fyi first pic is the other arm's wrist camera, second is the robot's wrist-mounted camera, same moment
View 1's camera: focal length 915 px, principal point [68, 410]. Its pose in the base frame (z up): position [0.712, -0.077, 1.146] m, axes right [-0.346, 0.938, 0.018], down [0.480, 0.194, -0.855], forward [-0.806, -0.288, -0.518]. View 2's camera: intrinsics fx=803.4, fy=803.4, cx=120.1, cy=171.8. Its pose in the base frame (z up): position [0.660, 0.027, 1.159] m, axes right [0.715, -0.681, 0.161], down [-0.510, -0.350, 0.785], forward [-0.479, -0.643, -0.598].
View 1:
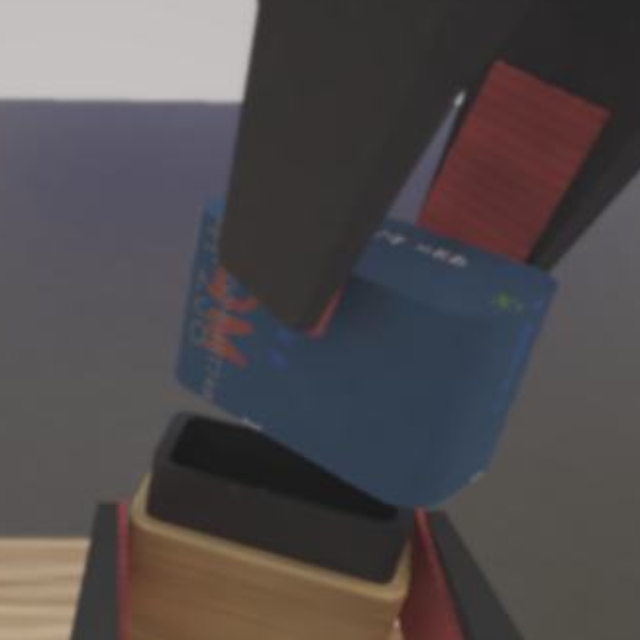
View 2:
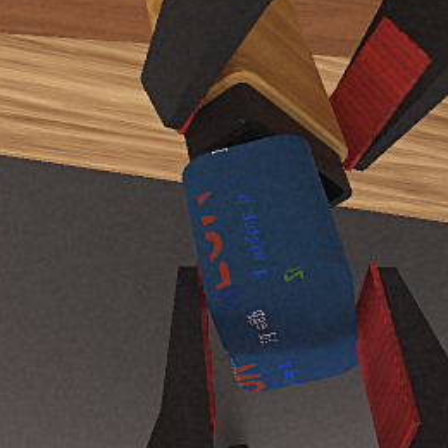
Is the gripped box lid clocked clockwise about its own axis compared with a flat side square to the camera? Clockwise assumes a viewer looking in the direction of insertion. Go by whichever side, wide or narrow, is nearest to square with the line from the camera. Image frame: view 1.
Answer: yes
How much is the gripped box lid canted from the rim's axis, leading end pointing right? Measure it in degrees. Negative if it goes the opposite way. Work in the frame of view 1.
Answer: 0.0
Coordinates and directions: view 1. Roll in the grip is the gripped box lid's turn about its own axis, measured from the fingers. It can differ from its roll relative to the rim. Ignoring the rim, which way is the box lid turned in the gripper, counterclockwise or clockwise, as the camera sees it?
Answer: It's turned counterclockwise in the gripper.
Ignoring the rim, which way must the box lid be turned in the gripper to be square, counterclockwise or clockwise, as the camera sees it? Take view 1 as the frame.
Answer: It must be turned clockwise in the gripper.
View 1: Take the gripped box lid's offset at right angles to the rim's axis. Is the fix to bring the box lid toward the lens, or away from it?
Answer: Toward the lens, 3.6 mm.
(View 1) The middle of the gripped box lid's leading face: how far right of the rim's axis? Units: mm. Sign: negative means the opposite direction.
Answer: 2.9
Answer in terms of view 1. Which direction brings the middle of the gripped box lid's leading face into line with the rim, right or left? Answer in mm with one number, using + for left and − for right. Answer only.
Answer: 2.9
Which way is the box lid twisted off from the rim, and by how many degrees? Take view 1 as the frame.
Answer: Clockwise, 28.5°
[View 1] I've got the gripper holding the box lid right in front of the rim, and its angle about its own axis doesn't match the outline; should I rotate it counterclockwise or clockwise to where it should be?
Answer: Rotate it 28.5° counterclockwise.
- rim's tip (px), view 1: [285, 465]
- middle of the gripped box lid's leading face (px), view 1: [322, 415]
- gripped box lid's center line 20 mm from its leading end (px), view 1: [361, 269]
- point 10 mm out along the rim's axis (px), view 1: [302, 399]
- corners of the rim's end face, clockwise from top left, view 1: [177, 408], [417, 469], [413, 533], [149, 461]
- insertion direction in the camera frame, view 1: [-0.08, 0.85, 0.52]
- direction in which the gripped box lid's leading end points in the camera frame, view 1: [-0.08, 0.85, 0.52]
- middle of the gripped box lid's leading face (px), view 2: [257, 212]
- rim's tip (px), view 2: [274, 178]
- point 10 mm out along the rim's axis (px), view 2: [288, 224]
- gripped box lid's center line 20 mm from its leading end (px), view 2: [284, 314]
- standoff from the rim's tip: 6.5 mm
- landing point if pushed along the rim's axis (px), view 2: [249, 182]
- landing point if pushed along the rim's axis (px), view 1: [311, 457]
